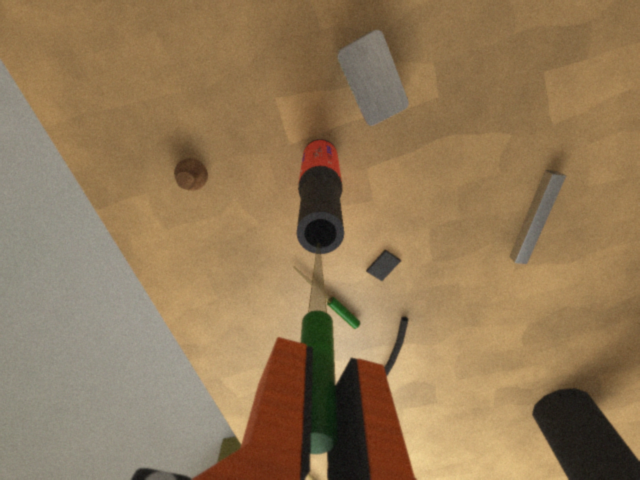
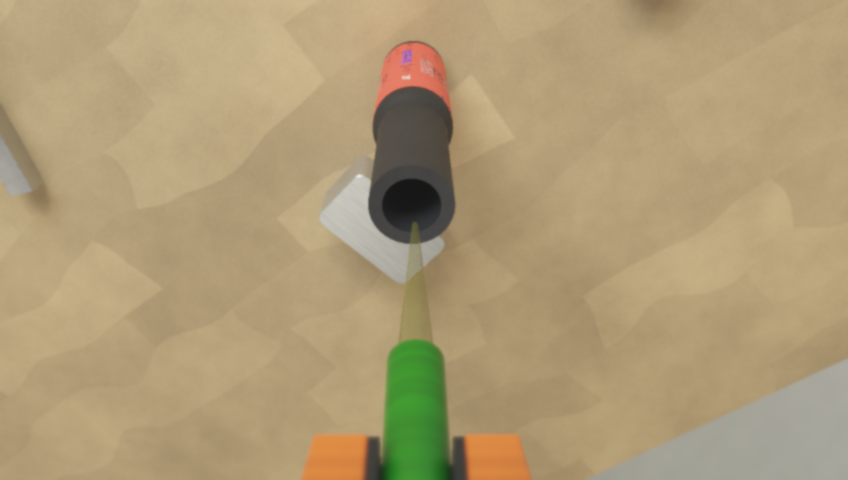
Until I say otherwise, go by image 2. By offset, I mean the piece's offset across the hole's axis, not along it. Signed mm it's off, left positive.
-1 mm
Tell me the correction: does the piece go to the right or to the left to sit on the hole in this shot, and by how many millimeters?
To the left, 1 millimeter
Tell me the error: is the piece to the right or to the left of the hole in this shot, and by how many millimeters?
To the right, 1 millimeter
